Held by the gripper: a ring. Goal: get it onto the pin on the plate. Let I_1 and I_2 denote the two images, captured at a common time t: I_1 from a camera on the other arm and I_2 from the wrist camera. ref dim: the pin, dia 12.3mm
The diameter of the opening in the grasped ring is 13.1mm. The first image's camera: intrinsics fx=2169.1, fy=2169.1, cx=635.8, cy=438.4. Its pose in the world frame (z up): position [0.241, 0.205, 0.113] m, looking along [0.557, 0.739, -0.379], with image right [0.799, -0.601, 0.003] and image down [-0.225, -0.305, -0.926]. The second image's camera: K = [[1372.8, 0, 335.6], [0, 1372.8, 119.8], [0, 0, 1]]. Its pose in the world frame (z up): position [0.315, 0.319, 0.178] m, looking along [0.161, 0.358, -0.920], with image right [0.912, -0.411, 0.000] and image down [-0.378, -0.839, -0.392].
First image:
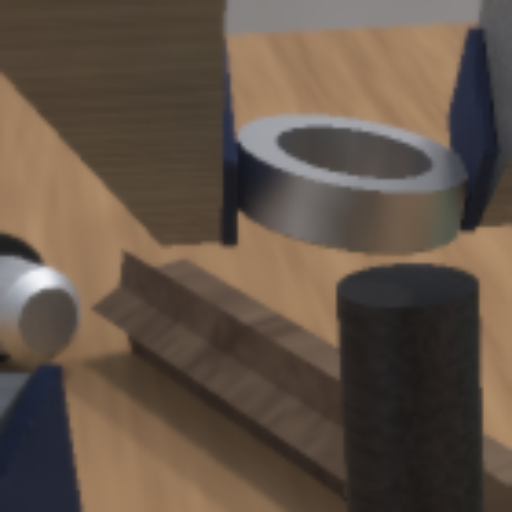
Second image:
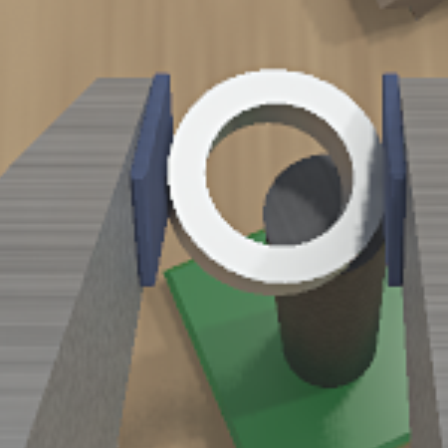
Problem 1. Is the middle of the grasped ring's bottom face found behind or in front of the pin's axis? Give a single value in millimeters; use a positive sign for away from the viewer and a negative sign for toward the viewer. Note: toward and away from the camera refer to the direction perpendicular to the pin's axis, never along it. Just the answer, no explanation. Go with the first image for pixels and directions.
-1
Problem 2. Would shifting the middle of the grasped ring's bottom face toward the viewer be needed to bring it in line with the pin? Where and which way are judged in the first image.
no
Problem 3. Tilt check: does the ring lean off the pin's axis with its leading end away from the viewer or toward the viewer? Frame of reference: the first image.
away
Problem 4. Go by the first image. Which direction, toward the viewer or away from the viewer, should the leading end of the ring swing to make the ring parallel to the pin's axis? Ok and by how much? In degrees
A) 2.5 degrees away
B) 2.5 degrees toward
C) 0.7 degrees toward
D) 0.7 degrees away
B
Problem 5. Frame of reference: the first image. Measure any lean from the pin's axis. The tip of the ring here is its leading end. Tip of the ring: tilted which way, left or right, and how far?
10.8° to the left
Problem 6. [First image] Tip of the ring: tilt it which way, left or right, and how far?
10.8° to the right
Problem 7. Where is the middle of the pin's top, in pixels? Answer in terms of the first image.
(407, 284)
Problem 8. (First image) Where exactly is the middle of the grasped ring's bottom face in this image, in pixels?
(345, 213)
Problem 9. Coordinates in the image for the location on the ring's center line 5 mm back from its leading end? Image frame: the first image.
(354, 157)
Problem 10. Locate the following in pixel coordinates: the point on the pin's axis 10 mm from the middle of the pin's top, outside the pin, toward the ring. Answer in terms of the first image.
(403, 172)
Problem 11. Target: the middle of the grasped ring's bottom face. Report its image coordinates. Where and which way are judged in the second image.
(271, 191)
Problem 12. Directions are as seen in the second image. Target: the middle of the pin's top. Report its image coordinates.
(327, 213)
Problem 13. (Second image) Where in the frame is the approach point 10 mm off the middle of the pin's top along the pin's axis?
(326, 176)
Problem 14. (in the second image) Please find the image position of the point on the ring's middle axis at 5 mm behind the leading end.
(279, 175)
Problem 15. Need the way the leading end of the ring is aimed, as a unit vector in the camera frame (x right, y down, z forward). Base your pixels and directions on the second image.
[-0.18, 0.33, 0.93]
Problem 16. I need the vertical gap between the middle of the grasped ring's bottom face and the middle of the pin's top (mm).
7 mm
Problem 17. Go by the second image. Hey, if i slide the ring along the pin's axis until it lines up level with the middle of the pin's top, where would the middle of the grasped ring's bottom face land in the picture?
(274, 215)
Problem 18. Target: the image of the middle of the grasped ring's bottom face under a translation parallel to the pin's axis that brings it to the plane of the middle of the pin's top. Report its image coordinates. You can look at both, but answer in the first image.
(349, 289)
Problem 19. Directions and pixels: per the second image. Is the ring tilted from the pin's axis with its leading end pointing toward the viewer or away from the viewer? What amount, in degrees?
away, 4.4 degrees
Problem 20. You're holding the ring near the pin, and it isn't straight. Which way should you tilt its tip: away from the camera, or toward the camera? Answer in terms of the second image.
toward
